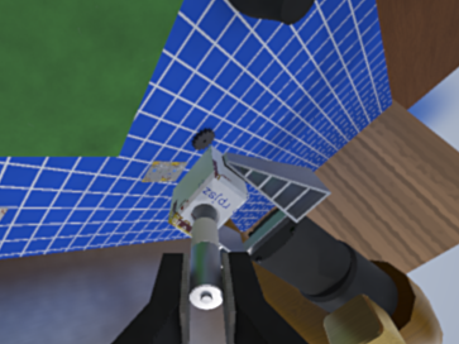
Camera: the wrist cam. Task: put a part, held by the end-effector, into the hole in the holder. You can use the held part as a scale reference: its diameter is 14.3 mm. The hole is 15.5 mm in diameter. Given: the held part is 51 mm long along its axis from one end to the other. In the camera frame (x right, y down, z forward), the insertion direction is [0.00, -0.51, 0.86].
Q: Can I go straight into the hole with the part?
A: Yes. It's lined up and straight, so guide it straight in.

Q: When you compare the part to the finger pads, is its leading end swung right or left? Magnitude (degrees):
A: 0.0°

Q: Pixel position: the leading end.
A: (204, 227)

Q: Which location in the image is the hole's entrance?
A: (204, 216)

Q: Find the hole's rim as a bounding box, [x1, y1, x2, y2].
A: [191, 204, 217, 226]

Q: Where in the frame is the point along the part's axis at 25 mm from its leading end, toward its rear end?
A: (205, 257)

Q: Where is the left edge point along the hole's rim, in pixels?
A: (191, 216)

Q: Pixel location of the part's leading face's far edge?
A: (204, 238)

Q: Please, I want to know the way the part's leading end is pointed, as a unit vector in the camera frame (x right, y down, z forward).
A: [0.00, -0.51, 0.86]

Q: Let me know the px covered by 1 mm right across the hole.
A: 1.7

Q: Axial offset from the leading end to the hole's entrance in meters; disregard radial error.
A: 0.012 m

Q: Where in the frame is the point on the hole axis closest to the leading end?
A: (204, 227)

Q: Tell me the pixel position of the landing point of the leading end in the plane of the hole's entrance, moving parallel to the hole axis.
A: (204, 216)
